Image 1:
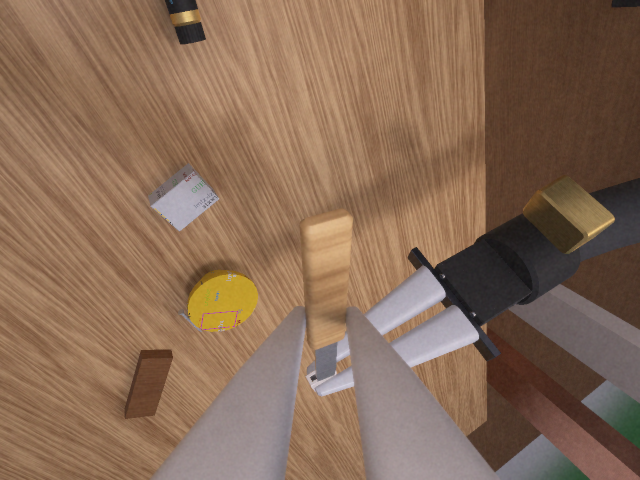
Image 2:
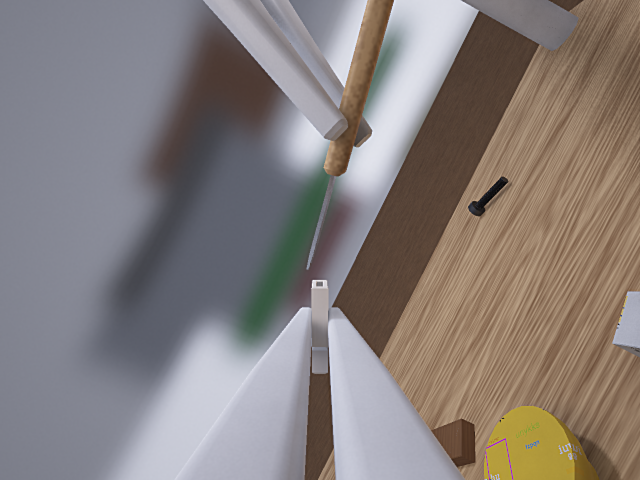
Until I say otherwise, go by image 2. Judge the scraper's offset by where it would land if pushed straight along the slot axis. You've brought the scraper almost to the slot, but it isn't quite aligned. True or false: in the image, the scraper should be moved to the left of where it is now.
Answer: False
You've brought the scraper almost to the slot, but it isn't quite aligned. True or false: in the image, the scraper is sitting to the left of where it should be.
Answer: True
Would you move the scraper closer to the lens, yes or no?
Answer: No
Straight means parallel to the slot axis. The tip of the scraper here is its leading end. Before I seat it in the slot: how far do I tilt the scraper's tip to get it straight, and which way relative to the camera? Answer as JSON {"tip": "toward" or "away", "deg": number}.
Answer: {"tip": "toward", "deg": 12.2}
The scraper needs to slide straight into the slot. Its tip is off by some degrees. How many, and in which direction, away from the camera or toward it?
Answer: 12.2 degrees, away from the camera.
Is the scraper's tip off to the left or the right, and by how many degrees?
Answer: The left, 14.6°
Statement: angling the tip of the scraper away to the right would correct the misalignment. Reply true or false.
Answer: true
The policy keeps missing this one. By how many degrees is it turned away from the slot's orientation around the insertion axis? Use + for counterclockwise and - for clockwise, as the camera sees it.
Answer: -6.4°
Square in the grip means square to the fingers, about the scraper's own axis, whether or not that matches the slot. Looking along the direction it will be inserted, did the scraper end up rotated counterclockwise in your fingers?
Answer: Yes
